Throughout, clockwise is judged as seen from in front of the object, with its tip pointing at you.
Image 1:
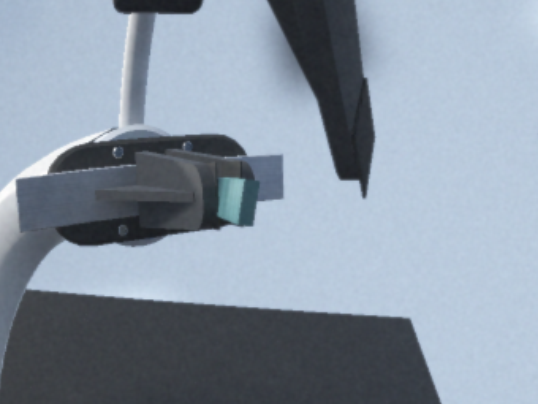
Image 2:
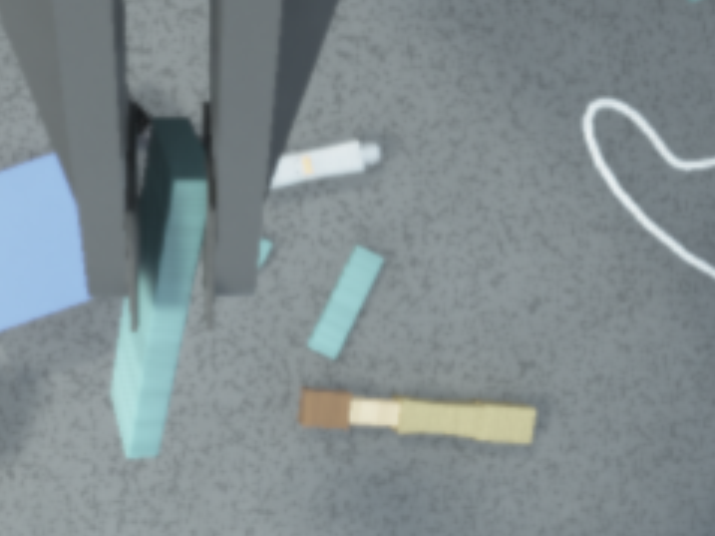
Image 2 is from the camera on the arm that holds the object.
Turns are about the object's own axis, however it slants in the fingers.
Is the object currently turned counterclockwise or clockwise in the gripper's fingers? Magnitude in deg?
Clockwise, 12°
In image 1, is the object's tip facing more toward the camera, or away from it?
Toward
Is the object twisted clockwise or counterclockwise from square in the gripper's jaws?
Clockwise
